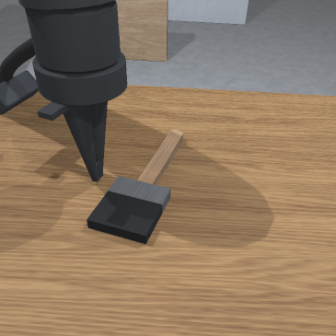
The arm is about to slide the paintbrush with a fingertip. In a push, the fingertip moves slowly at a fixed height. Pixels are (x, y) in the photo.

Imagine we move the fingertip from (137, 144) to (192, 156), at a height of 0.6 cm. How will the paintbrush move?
It slides, and turns clockwise by about 25° (seen from above).
